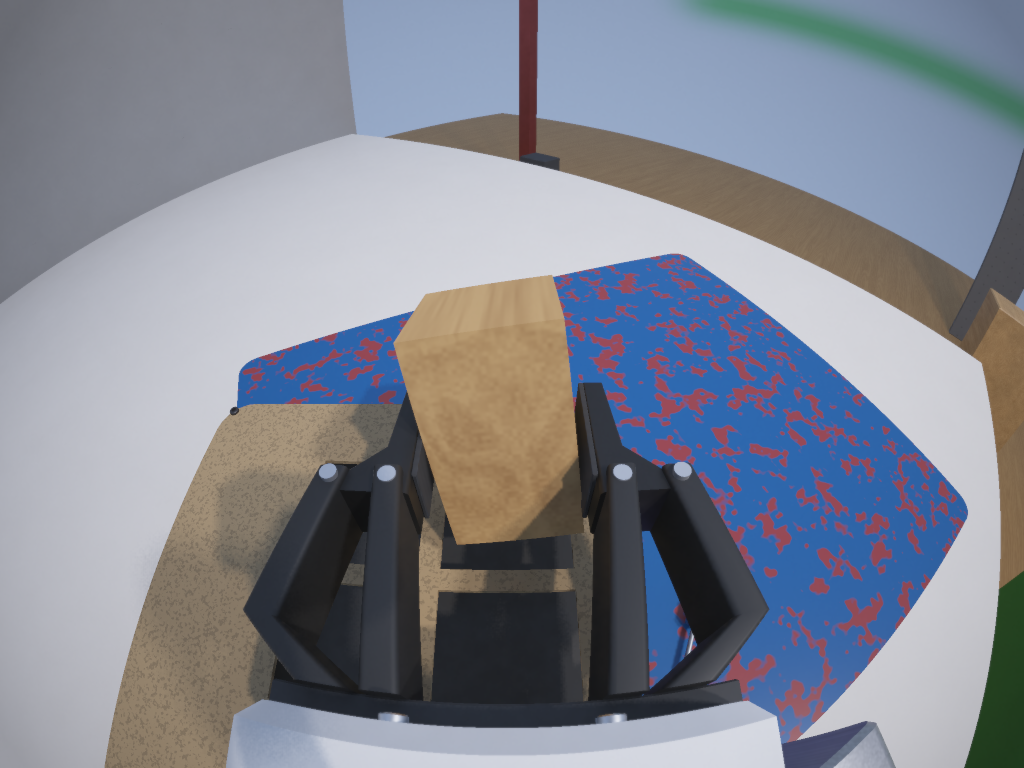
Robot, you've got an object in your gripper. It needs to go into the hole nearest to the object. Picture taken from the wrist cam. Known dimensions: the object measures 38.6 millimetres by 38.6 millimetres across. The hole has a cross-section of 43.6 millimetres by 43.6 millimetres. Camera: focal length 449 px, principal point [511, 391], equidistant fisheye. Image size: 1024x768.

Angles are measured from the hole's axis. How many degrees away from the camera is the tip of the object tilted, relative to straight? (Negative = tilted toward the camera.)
-14.9°
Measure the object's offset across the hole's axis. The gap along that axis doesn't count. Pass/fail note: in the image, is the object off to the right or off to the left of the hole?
Off to the right
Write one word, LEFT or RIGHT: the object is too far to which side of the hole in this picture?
RIGHT
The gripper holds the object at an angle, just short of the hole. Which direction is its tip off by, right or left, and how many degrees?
Right, 8.5 degrees
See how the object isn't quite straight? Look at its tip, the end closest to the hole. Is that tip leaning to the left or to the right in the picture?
Right
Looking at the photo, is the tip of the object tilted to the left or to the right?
To the right.
